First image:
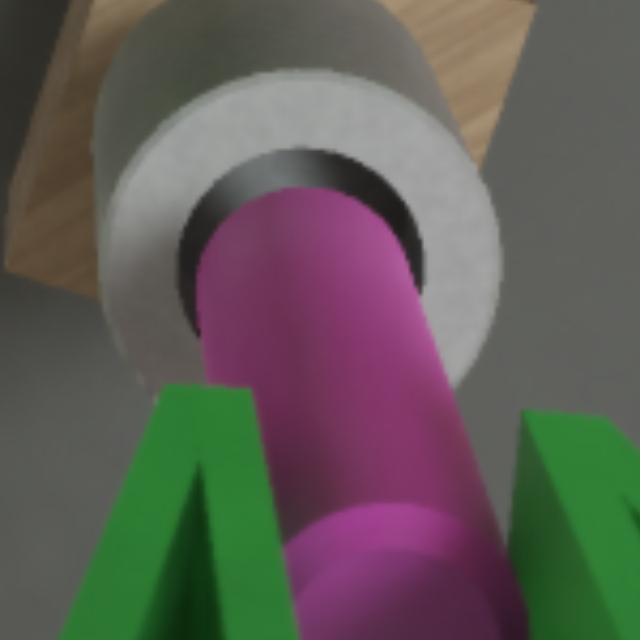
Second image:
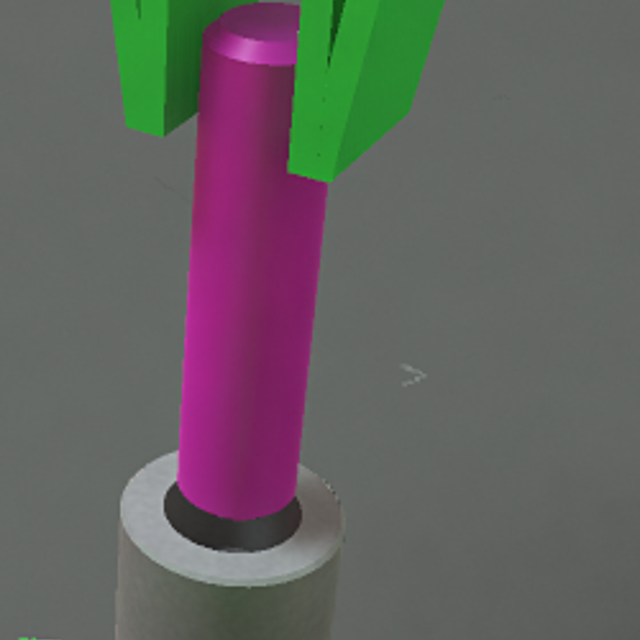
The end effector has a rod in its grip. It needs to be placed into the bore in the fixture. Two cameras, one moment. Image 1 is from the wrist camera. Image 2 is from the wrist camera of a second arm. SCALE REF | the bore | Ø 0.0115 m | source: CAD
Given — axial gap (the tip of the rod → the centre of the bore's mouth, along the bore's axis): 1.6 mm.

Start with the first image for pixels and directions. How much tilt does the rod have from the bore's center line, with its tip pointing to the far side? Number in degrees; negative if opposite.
0
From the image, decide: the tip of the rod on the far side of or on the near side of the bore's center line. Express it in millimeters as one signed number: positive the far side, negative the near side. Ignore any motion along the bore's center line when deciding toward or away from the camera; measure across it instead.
0.2
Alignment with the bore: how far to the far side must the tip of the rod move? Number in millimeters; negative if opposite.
-0.2
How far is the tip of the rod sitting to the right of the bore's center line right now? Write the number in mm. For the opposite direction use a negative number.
-0.1
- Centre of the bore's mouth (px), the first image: (300, 268)
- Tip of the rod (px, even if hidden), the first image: (301, 283)
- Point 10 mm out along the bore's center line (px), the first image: (317, 338)
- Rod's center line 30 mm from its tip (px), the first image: (360, 529)
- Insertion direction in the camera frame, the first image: [0.00, -0.13, 0.99]
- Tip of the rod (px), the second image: (235, 492)
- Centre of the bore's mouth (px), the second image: (232, 508)
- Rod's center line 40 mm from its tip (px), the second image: (272, 38)
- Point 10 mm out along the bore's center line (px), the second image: (240, 410)
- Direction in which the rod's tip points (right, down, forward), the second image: [0.02, 0.85, 0.53]
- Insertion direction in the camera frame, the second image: [0.02, 0.85, 0.53]
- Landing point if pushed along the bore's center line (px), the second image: (234, 507)
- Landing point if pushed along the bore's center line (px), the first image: (298, 273)
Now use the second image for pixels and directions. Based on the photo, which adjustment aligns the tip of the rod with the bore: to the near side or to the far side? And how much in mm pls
Near side, 0.2 mm
